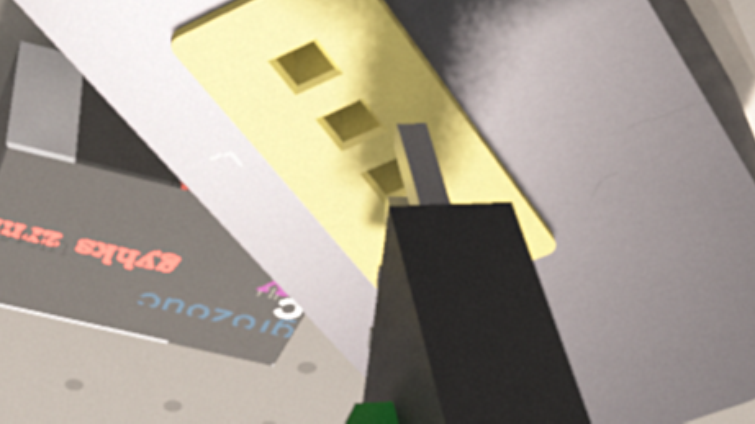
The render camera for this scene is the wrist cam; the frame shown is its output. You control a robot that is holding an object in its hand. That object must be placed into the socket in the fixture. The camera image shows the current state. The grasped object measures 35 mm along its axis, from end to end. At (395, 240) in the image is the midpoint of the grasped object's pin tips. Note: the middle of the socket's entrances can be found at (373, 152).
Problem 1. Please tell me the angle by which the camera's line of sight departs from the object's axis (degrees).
47°
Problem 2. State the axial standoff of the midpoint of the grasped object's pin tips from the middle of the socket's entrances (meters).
0.0080 m
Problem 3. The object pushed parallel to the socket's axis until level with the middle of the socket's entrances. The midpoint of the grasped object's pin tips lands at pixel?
(385, 172)
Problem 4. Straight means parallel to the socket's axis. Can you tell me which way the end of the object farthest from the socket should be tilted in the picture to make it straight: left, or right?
Left
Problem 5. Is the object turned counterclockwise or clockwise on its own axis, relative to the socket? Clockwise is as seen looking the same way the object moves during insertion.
Clockwise
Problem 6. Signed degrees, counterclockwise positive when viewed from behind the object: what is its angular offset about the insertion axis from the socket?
-34
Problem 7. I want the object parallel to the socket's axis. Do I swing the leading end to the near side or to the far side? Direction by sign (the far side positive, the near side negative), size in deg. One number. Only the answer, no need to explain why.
-2
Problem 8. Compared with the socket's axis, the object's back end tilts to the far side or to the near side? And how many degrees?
Near side, 2°
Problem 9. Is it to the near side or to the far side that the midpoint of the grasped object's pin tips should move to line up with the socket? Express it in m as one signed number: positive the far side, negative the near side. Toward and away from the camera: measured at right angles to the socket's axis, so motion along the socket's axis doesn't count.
-0.0027
